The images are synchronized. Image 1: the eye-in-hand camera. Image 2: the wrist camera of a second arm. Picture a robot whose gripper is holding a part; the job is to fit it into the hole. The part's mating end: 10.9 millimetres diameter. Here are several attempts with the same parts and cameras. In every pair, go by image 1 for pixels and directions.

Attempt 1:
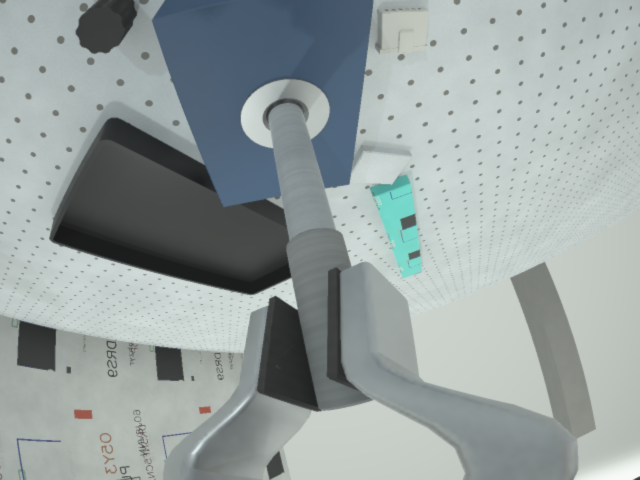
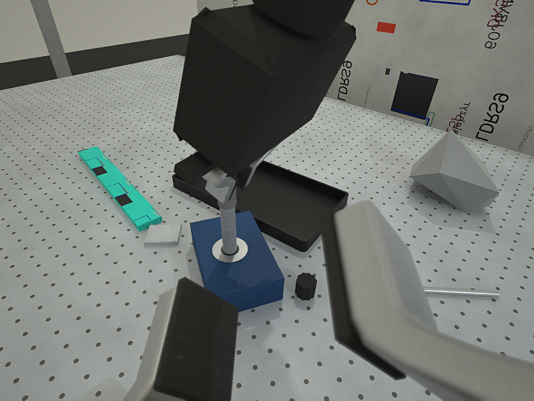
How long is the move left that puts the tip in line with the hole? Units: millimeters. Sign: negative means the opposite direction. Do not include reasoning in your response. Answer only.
0
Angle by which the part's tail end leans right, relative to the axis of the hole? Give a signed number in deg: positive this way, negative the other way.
0

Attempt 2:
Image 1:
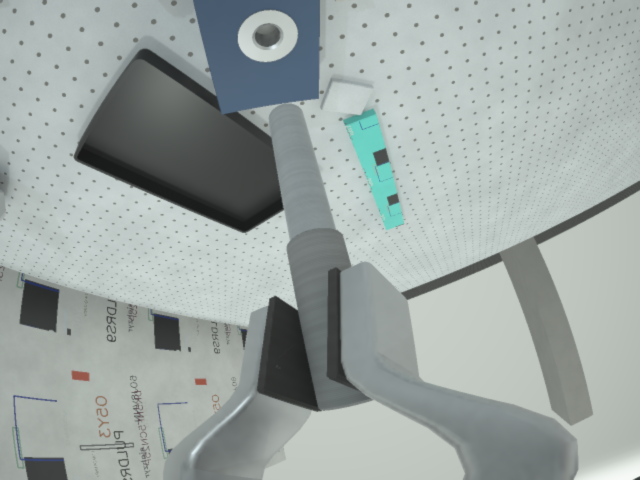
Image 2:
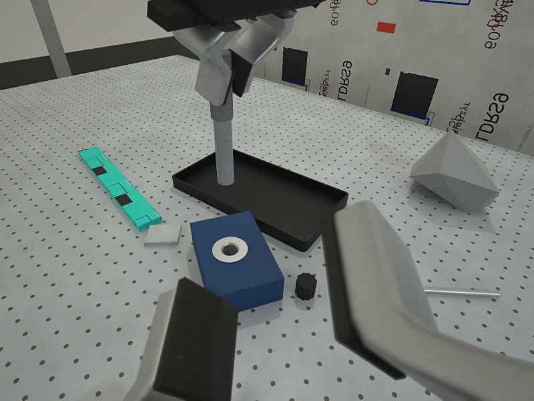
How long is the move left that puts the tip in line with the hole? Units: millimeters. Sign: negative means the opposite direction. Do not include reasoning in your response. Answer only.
0
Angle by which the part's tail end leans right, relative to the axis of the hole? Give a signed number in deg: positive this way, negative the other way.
0

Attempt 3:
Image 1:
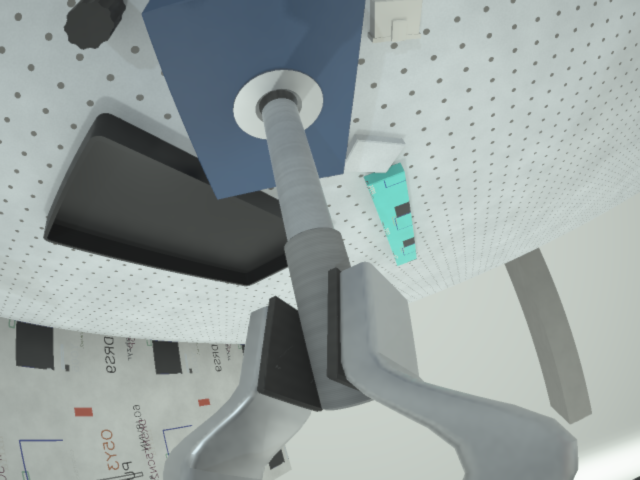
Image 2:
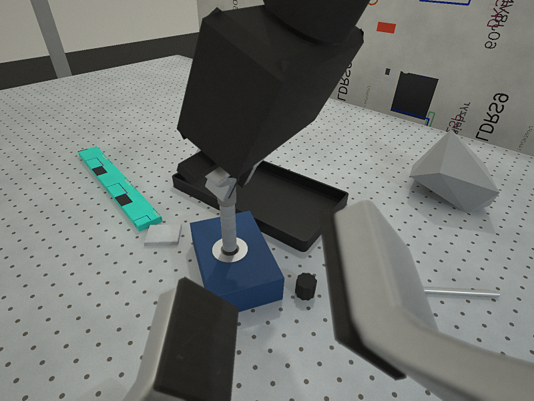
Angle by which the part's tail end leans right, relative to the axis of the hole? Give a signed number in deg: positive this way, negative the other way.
0
